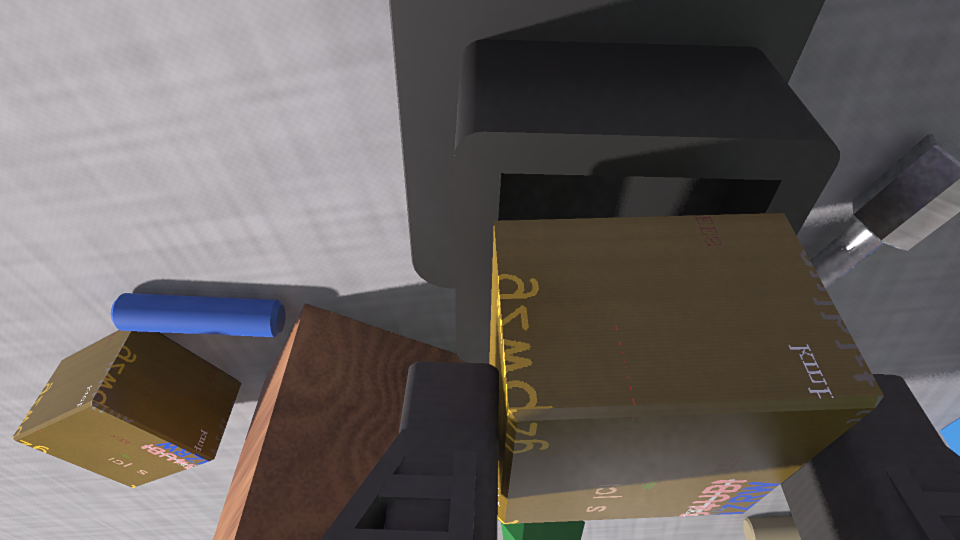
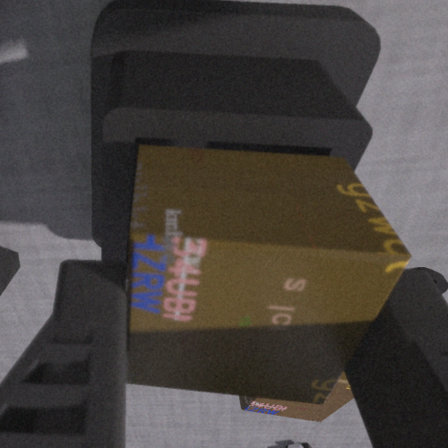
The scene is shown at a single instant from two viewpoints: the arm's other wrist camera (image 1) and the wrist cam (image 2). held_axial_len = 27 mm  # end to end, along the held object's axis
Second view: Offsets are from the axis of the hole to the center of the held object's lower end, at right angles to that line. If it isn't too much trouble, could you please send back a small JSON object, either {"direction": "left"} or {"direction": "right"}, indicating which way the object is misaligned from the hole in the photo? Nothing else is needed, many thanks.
{"direction": "right"}
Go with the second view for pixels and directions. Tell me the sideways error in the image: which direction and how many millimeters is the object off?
Right, 1.2 mm
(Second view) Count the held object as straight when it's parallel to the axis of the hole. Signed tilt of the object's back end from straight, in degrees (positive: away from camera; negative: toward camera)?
-6°
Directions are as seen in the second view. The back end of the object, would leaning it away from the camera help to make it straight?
Yes
